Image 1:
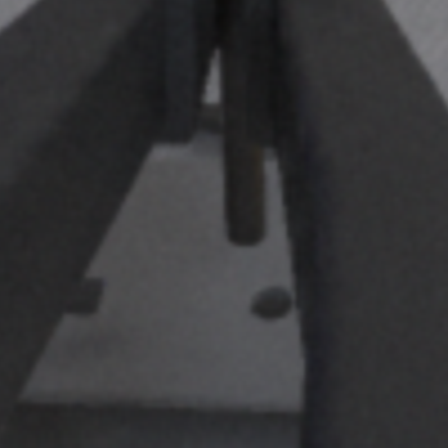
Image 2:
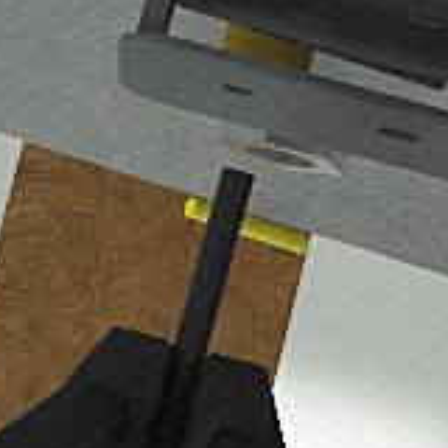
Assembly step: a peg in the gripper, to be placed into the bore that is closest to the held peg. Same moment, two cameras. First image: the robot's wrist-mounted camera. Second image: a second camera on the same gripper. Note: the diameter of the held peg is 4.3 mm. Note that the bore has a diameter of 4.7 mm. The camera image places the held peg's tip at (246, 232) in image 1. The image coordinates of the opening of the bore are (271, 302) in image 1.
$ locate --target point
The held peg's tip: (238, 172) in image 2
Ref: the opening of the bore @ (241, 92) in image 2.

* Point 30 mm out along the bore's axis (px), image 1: (258, 79)
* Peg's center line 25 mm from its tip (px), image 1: (239, 36)
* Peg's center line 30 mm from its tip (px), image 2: (175, 402)
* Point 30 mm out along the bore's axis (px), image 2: (183, 320)
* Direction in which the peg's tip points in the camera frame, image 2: [0.26, -0.96, 0.06]
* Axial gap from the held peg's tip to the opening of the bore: 10.1 mm
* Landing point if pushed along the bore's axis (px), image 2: (258, 96)
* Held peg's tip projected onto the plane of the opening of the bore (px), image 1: (251, 303)
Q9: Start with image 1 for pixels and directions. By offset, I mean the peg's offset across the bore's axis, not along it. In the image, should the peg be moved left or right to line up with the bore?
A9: Right
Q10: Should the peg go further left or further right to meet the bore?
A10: right
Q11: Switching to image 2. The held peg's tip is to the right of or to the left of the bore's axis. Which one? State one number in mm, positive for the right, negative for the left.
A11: +2.1
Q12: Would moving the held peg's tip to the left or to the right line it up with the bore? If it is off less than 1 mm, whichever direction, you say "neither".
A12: Left
